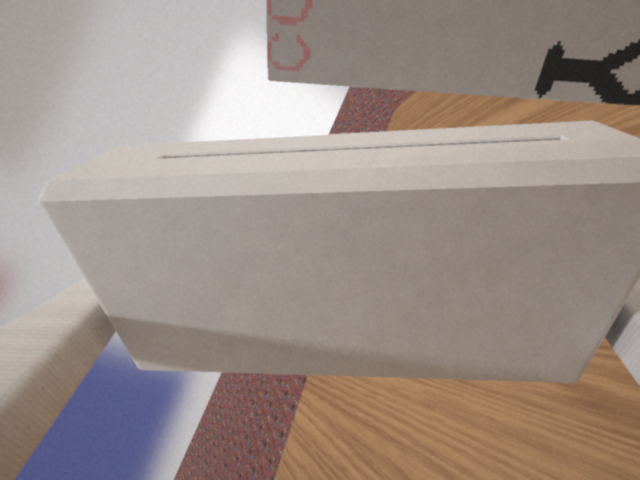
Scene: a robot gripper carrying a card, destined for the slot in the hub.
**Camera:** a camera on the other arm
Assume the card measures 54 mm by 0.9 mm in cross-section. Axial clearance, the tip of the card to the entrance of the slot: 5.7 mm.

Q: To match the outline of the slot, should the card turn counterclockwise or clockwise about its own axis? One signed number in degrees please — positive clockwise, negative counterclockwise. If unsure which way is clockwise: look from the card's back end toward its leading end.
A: +6
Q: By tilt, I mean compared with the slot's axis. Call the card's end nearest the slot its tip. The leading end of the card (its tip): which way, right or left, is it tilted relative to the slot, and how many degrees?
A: Left, 6°
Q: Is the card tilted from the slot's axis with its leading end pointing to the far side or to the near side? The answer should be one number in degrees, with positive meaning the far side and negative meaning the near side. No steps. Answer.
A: -6
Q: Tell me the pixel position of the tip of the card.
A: (503, 96)
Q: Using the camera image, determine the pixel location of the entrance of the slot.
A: (348, 147)
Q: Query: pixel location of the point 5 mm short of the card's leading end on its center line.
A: (518, 46)
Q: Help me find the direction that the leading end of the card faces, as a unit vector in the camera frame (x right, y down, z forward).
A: [-0.06, 0.88, 0.47]
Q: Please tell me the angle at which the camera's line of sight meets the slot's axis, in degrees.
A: 73
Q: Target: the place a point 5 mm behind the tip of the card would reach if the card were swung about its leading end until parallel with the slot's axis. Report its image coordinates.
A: (513, 46)
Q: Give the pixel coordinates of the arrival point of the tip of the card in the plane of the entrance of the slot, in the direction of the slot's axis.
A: (492, 145)
